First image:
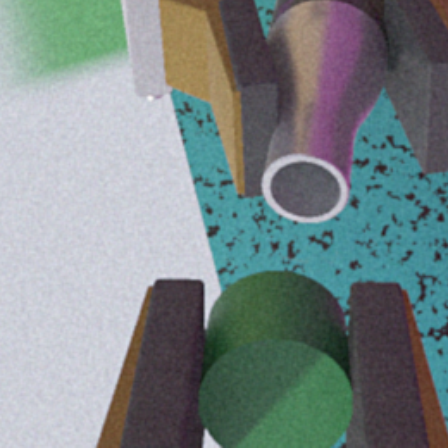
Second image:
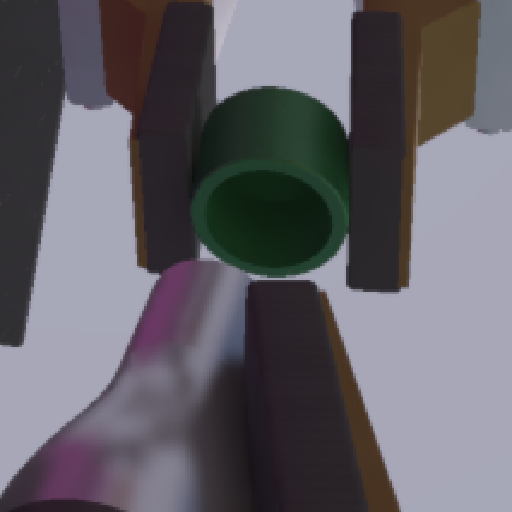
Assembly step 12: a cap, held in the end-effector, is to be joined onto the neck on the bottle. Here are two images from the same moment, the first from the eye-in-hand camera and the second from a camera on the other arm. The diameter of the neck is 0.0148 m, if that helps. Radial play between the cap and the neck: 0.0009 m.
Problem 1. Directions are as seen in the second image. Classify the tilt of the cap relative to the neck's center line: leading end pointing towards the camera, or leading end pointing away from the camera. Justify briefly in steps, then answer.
Leading end at (268, 219)
10 mm back along its center line: (272, 168)
If it were straight, that would be at (281, 179)
The difference has a component of 7.8 px towards the camera
At about 6.22 px/mm, that's 7.8 / 6.22 = 1.3 mm
Its rear end leans asin(1.3 / 10) = 7° that way, so its leading end points away from the camera
So: Away
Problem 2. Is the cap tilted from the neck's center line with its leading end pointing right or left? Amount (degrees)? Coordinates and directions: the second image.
Right, 9°
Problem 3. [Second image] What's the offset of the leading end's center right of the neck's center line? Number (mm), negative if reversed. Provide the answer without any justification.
2.5
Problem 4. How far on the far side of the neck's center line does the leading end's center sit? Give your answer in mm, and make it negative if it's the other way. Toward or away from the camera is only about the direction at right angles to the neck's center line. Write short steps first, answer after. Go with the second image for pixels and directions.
The second image: leading end at (268, 219), neck at (213, 314)
The first image: leading end at (276, 329), neck at (305, 190)
Let g be the gap along the axis, d the offset away from the second image's camera, and s the offset to the right in the second image
s ≈ 2.5 mm
In the second image it looks 13.6 mm out along the axis: 0.63 g - 0.78 d + 0.01 s = 13.6
In the first image it looks 20.2 mm out along the axis: 0.66 g + 0.7 d + 0.28 s = 20.2
Solving: g = 25.9 mm, d = 3.5 mm
So: 3.5
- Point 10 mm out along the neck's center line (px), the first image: (298, 232)
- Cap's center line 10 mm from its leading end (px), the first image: (276, 378)
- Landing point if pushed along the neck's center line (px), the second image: (225, 347)
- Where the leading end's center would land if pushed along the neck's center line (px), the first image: (296, 208)
